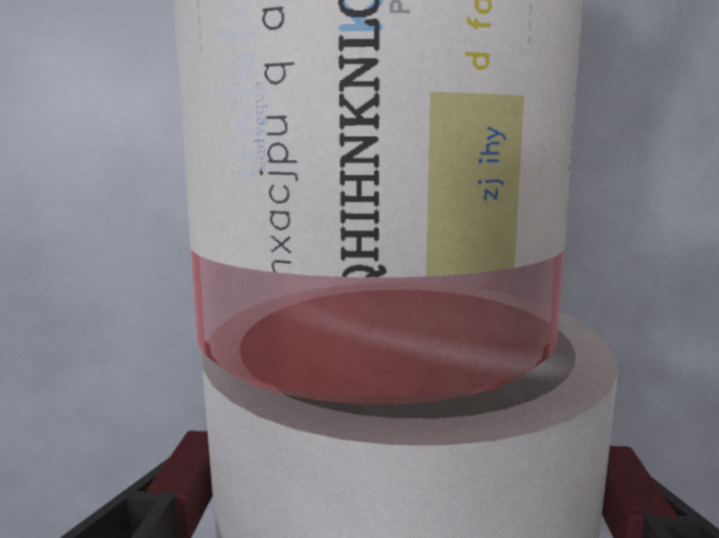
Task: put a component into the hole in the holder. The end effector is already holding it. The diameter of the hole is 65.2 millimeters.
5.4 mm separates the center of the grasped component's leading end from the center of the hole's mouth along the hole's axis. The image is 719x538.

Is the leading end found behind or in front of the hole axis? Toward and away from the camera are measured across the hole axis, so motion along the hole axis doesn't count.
in front
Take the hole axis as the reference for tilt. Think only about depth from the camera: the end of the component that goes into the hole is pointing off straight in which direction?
Toward the camera
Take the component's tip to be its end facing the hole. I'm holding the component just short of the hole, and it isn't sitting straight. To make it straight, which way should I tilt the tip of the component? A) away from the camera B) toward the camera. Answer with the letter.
A
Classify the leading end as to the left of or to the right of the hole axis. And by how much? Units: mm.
left, 5 mm
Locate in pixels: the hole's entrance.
[403, 335]
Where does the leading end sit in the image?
[375, 330]
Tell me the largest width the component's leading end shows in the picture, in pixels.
333 px
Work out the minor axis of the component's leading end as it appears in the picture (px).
114 px
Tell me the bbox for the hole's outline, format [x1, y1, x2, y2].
[240, 289, 574, 418]
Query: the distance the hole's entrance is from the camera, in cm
11.2 cm
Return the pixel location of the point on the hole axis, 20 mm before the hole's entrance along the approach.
[405, 239]
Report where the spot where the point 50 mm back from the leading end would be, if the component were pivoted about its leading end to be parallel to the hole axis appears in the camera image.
[375, 34]
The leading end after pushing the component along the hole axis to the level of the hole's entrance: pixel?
[375, 358]
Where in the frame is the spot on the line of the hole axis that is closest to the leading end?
[404, 310]
